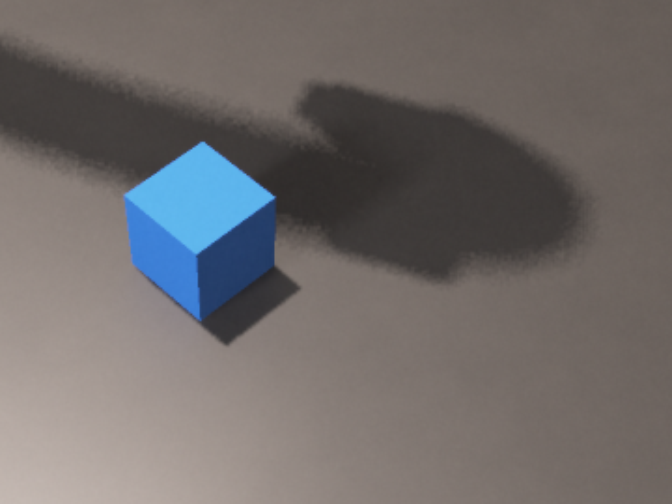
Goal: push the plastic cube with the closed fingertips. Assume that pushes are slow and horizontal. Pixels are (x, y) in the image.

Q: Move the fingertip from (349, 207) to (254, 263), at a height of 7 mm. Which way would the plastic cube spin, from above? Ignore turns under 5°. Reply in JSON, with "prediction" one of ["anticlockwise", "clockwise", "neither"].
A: {"prediction": "clockwise"}
